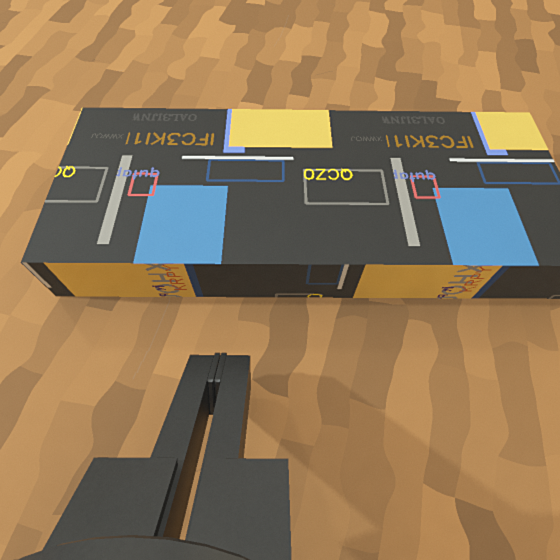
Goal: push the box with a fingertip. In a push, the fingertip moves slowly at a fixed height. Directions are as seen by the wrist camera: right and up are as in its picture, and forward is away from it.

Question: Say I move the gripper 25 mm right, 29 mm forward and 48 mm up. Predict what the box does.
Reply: It slides along with almost no turn.
